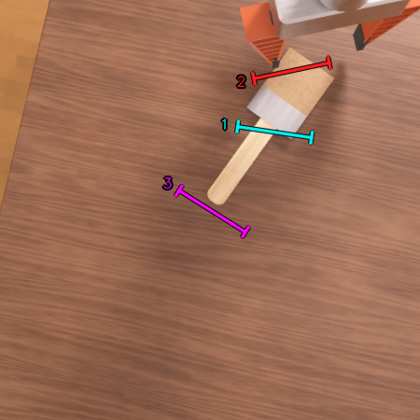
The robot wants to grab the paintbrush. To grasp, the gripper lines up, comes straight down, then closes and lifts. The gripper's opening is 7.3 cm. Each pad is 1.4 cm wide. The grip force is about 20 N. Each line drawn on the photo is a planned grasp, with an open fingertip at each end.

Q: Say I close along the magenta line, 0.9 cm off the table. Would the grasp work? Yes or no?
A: No
